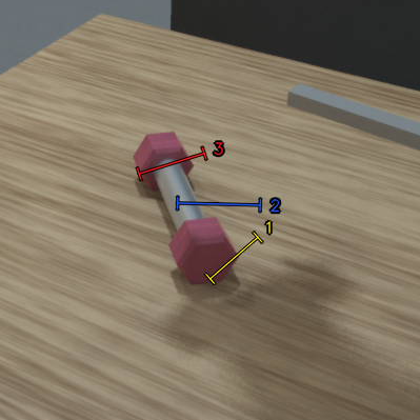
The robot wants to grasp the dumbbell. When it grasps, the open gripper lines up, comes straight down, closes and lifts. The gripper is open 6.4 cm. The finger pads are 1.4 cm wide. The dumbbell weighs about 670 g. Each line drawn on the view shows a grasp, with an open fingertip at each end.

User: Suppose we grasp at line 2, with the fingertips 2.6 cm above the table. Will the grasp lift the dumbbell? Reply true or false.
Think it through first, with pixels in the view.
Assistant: Open fingertips: [177, 203] and [260, 205]
Way in: a finger hits the dumbbell at [177, 193].
Answer: false
